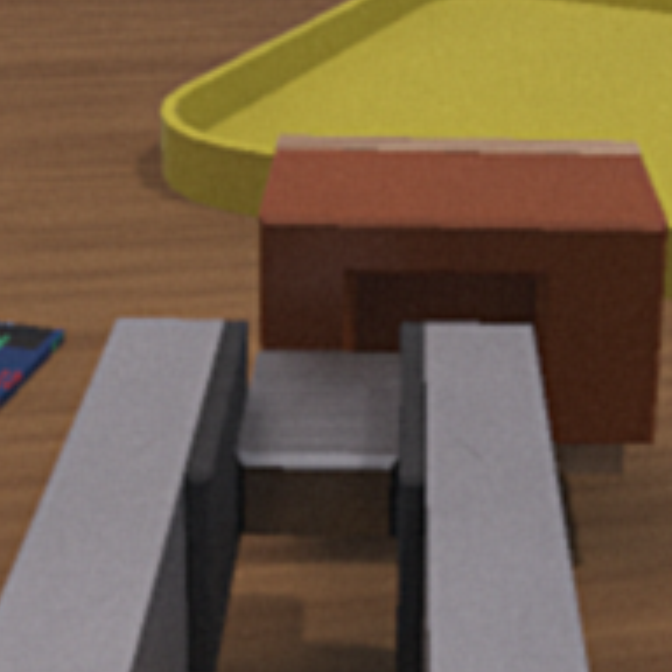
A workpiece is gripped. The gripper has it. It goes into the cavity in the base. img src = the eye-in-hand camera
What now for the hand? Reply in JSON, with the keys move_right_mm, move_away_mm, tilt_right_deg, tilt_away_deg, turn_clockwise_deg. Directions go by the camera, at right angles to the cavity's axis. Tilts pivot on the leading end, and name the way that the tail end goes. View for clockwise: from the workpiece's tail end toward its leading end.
{"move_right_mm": 12.3, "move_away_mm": -2.6, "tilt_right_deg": 0, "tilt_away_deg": 0, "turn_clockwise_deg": 0}
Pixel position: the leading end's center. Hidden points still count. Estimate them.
(329, 385)
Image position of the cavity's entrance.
(444, 338)
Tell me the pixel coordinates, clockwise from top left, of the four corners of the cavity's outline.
(355, 279), (537, 283), (532, 395), (354, 392)
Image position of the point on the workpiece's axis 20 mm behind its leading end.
(317, 494)
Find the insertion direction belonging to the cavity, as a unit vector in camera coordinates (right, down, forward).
[0.01, -0.25, 0.97]
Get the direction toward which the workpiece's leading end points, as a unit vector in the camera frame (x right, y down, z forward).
[0.01, -0.25, 0.97]
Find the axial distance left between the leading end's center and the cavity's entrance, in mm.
6.6 mm
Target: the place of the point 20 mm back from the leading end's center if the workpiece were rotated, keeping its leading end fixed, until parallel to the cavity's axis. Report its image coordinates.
(317, 494)
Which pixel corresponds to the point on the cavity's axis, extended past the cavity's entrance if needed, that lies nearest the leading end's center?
(446, 367)
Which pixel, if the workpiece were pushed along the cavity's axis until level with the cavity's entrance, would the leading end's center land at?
(332, 355)
